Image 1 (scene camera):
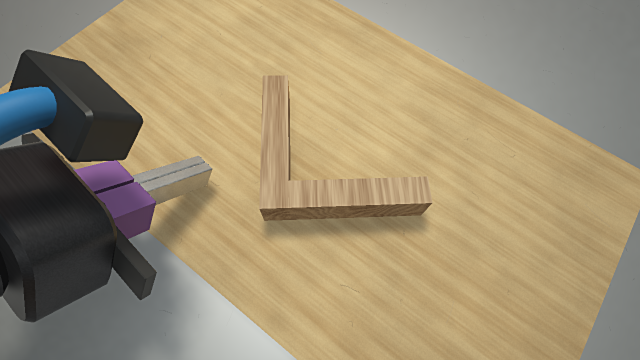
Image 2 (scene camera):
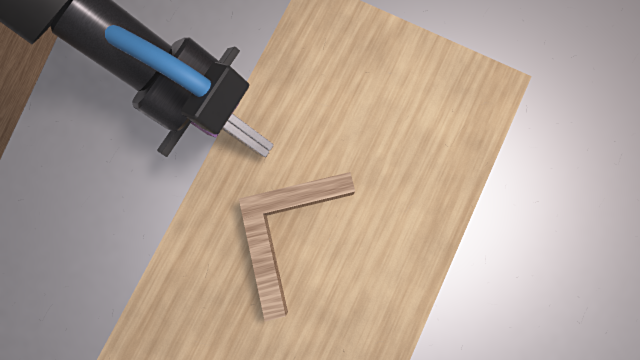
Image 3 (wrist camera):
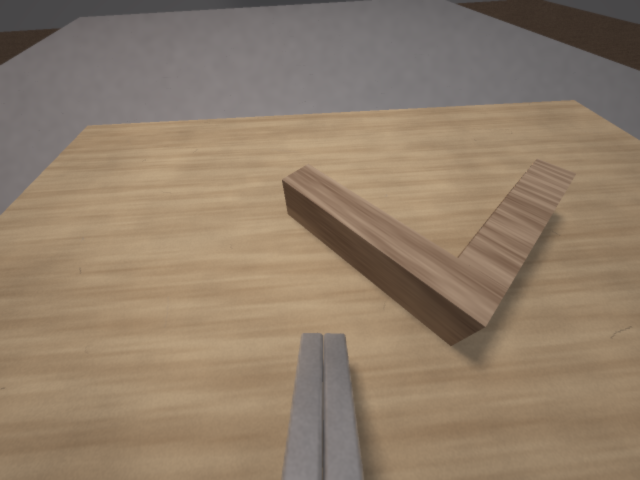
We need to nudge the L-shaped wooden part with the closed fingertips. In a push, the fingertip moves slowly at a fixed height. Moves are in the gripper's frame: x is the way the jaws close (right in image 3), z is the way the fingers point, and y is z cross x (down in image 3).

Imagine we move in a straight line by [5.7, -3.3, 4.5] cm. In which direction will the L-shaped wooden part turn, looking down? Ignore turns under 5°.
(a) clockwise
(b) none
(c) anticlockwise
b

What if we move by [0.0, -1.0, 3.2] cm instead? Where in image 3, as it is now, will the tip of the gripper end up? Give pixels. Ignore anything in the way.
[323, 280]
